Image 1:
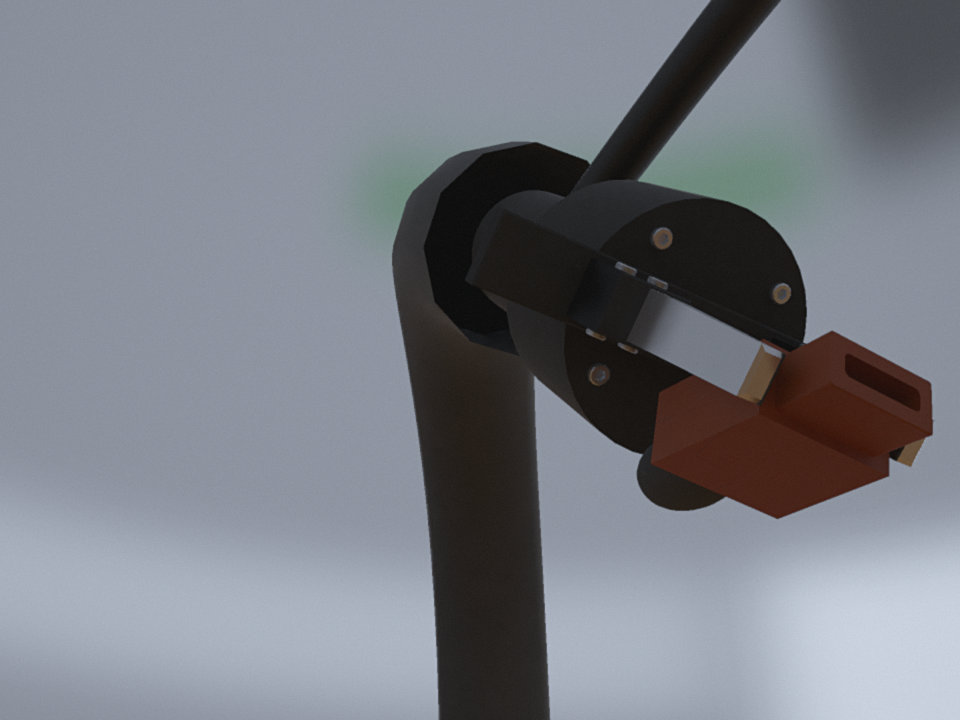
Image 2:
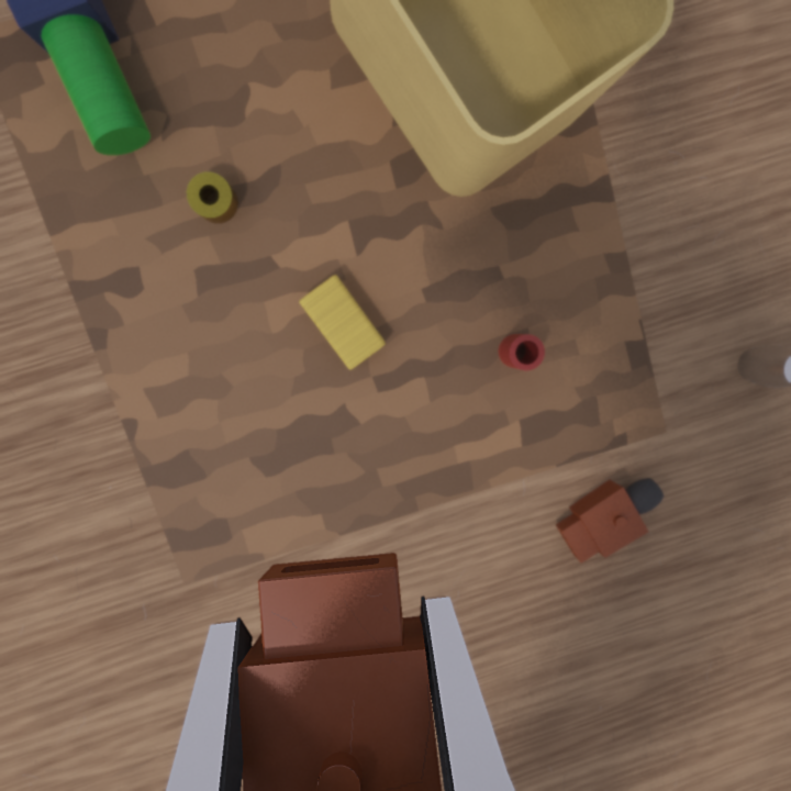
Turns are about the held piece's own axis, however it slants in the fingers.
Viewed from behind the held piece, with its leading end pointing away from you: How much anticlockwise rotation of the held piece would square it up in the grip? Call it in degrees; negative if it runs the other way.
-4
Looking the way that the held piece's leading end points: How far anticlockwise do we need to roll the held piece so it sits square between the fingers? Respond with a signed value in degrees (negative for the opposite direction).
-4
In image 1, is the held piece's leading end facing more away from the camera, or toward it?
Toward
